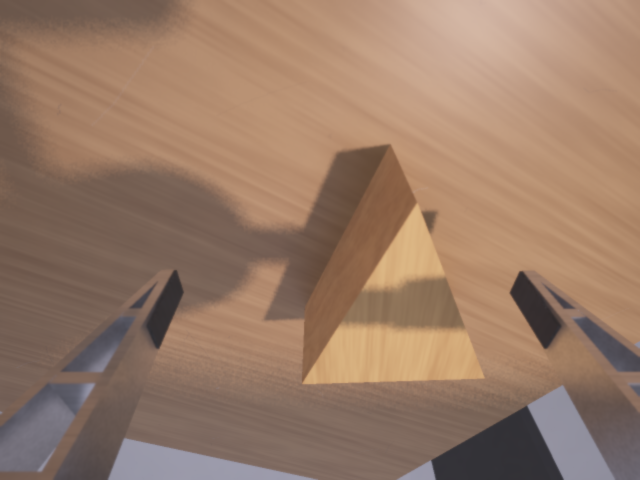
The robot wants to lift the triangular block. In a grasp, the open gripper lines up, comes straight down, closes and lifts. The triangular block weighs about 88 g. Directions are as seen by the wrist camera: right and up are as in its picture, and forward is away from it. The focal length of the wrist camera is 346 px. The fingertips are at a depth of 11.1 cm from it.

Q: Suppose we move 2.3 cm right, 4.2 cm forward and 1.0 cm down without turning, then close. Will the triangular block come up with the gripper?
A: Yes.

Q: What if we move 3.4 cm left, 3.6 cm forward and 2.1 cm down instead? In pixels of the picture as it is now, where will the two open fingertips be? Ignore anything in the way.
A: [135, 321] and [387, 321]
